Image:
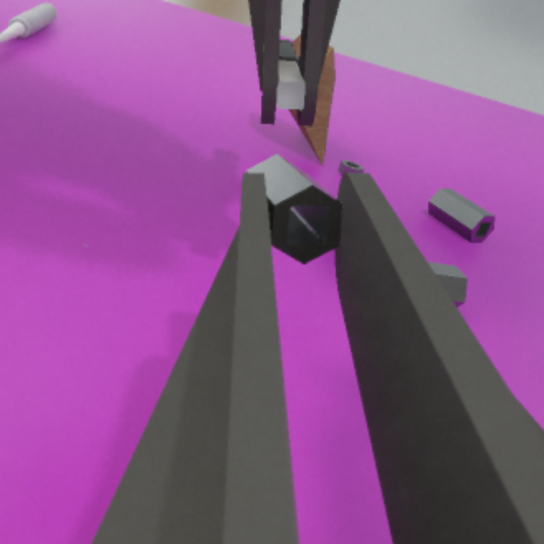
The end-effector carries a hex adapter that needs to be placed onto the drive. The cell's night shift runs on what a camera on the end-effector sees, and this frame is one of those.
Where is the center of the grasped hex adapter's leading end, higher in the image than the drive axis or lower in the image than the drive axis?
Lower

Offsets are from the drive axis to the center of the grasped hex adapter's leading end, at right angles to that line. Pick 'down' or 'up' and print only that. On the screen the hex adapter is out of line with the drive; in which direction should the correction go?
up

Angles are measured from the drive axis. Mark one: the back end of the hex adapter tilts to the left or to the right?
right

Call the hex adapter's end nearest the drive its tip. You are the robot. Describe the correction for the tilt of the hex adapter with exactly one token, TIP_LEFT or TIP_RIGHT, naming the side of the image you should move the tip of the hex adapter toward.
TIP_RIGHT

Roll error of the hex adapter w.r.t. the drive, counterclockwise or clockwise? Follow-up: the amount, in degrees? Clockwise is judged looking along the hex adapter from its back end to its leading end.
Clockwise, 2 degrees
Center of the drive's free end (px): [291, 95]
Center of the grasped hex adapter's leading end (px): [273, 187]
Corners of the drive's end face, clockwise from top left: [278, 81], [305, 82], [303, 109], [276, 108]
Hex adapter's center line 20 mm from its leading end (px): [300, 217]
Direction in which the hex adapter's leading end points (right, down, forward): [-0.20, -0.33, 0.92]
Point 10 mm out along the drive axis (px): [293, 103]

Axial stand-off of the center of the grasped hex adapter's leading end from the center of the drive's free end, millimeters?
Hard to tell when looking along the axis: about 24 to 40 mm. A side view would help.
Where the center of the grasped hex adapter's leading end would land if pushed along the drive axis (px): [271, 152]
